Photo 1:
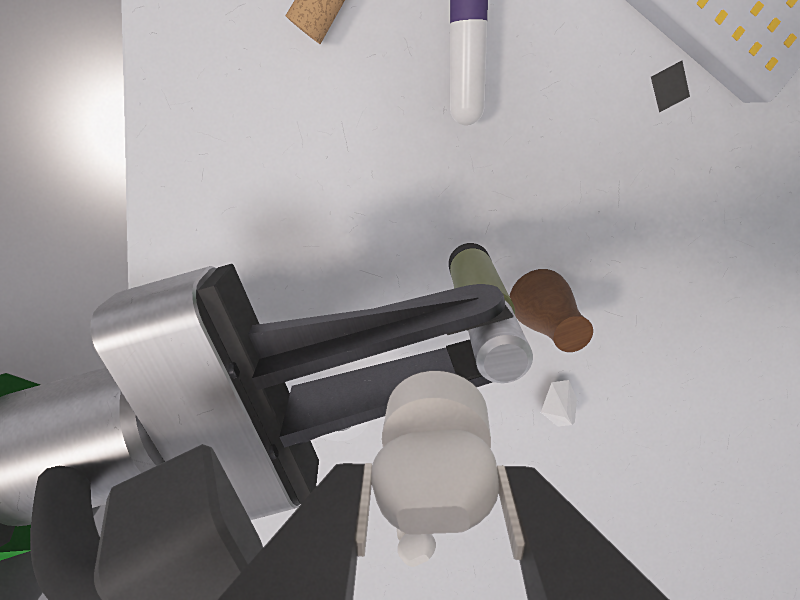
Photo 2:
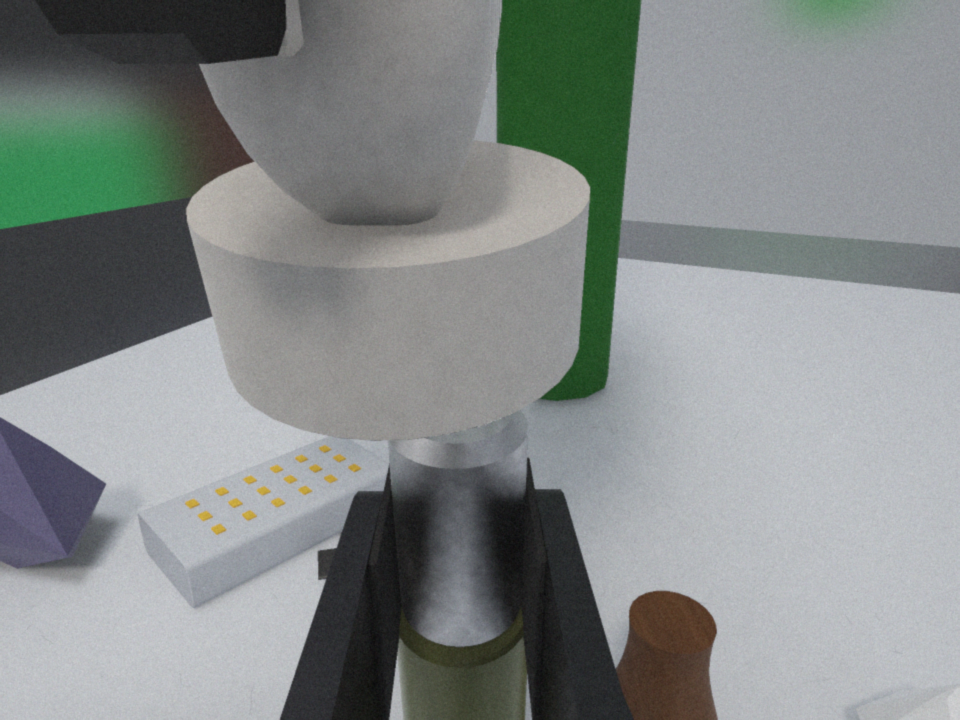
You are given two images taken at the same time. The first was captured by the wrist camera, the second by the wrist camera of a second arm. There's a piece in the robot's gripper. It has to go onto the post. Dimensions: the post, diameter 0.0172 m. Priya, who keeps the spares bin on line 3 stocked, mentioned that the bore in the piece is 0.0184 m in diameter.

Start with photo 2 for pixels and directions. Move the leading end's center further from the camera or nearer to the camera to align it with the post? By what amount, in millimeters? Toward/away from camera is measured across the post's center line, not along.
Further, 21.6 mm
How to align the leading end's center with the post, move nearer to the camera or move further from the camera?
Further
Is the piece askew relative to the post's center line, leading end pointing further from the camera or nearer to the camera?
Further
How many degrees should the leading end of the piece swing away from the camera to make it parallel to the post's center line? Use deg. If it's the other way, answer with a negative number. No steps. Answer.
-4
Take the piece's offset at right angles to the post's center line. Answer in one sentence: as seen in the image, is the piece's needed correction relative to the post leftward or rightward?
Its needed correction is rightward.
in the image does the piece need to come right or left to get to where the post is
right
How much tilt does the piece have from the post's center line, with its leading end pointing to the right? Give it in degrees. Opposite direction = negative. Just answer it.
1
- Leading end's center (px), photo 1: [436, 412]
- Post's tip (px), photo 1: [505, 363]
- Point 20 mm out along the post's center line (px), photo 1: [520, 403]
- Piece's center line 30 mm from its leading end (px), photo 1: [433, 505]
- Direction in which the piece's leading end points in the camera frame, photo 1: [0.10, -0.42, 0.90]
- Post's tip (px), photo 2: [457, 411]
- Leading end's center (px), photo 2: [406, 334]
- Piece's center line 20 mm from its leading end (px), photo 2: [381, 47]
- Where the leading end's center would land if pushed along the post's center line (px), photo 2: [419, 540]
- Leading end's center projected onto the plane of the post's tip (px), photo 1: [432, 369]
